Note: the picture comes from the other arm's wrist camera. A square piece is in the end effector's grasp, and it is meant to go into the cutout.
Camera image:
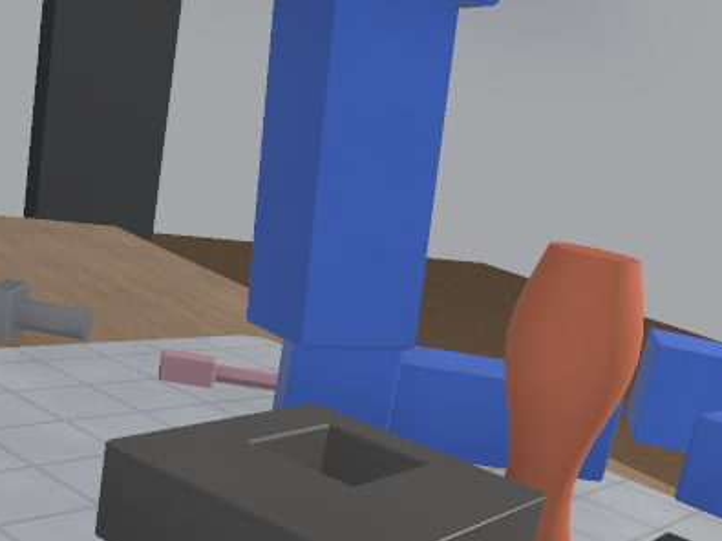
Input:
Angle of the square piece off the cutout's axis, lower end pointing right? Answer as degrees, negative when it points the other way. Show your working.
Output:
Lower end at [328, 336]
50 mm back along its center line: [347, 164]
If it were straight, that would be at [359, 166]
The difference has a component of 12.0 px left
At about 3.53 px/mm, that's 12.0 / 3.53 = 3.4 mm
Its back end leans asin(3.4 / 50) = 4° that way, so its lower end points right
Answer: 4

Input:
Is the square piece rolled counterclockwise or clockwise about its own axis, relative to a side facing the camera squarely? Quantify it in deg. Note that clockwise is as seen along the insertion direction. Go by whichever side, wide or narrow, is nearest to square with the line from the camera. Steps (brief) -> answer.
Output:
Across its lower end, its midline runs from [275, 335] to [378, 337]
Square to the camera, that would run from [270, 329] to [386, 343]
So it's rolled about 29° counterclockwise
Answer: 29 degrees counterclockwise

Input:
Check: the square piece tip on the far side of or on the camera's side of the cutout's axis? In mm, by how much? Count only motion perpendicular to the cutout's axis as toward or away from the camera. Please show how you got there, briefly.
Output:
Lower end at [328, 336], cutout at [340, 452]
Gap along the axis ≈ 40.4 mm
Pushed straight in, it lands at [306, 463]
Its miss has a component of 16.4 px towards the camera
Scale that way ≈ 1.01 px/mm
Offset = 16.4 / 1.01 = 16.2 mm
Answer: 16.2 mm to the camera's side

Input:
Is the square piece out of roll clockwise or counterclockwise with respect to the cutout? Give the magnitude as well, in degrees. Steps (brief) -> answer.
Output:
Across its lower end, its midline runs from [275, 335] to [378, 337]
Matched to the cutout, that would run from [291, 341] to [363, 332]
So it's rolled about 24° clockwise
Answer: 24 degrees clockwise
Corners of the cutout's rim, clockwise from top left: [250, 441], [329, 424], [426, 463], [352, 485]
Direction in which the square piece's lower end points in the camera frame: [-0.12, 0.96, 0.26]
